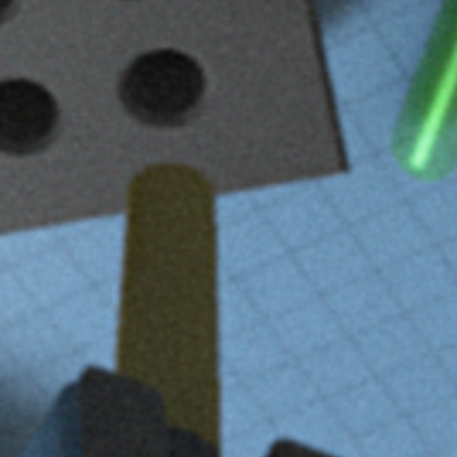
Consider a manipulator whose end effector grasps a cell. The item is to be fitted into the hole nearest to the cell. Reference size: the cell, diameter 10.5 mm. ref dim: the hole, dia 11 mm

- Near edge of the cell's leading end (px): (169, 161)
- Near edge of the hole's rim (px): (164, 52)
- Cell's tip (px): (171, 193)

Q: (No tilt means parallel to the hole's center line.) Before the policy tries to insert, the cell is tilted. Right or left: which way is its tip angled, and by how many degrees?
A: Right, 3.1 degrees
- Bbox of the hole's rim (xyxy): [125, 53, 206, 121]
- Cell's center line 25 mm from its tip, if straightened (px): (179, 366)

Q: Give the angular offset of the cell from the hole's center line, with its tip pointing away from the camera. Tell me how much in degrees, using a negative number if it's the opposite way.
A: -6.0

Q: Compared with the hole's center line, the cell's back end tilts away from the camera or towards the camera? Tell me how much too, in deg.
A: Away, 6.0°
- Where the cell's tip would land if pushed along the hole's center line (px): (166, 86)
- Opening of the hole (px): (166, 87)
